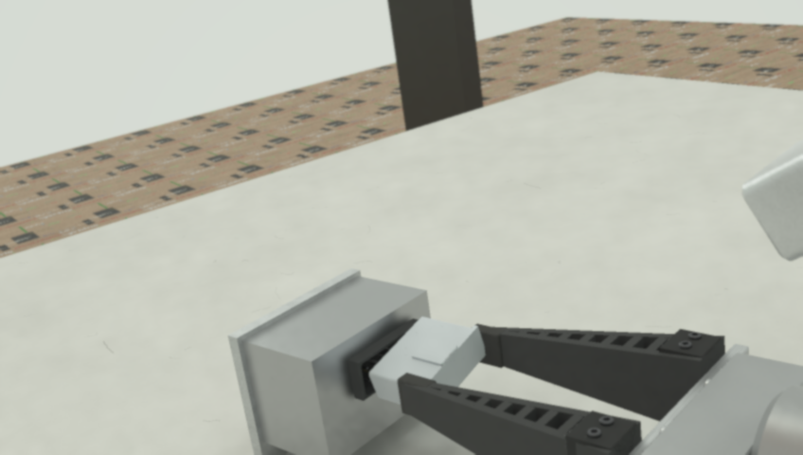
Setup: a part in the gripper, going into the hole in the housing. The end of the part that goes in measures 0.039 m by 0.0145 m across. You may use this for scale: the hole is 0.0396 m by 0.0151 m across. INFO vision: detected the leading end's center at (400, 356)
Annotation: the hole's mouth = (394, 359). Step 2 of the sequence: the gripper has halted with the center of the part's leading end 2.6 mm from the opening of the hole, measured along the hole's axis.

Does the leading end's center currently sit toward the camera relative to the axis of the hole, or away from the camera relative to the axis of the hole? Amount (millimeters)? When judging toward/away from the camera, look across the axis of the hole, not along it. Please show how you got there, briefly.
Leading end at (400, 356), hole at (394, 359)
Gap along the axis ≈ 2.6 mm
Pushed straight in, it lands at (396, 355)
Its miss has a component of 0.8 px away from the camera
Scale that way ≈ 1.47 px/mm
Offset = 0.8 / 1.47 = 0.5 mm
=> Away, 0.5 mm
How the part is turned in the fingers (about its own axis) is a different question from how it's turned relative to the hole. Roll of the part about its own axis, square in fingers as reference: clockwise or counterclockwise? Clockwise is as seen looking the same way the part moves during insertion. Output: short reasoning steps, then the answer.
Across its leading end, its midline runs from (373, 386) to (427, 328)
Square in the fingers, that would run from (370, 376) to (429, 337)
So it's rolled about 14° counterclockwise
=> Counterclockwise
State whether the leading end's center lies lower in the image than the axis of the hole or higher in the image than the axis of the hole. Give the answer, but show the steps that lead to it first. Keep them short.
Leading end at (400, 356), hole at (394, 359)
Gap along the axis ≈ 2.6 mm
Pushed straight in, it lands at (396, 355)
Its miss has a component of 5.2 px up in the image
Scale that way ≈ 2.36 px/mm
Offset = 5.2 / 2.36 = 2.2 mm
=> Higher
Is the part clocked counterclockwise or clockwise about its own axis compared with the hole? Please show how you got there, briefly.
Across its leading end, its midline runs from (373, 386) to (427, 328)
Matched to the hole, that would run from (370, 376) to (429, 337)
So it's rolled about 14° counterclockwise
=> Counterclockwise
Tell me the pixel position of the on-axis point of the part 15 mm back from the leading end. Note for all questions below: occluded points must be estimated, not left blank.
(428, 363)
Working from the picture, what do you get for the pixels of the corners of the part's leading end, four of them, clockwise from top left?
(422, 315), (431, 340), (378, 399), (367, 373)
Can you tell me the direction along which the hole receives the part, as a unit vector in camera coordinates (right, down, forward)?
[-0.75, -0.12, 0.65]
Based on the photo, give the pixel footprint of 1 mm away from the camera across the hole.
1.5
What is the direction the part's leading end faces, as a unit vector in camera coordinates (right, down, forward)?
[-0.75, -0.12, 0.65]
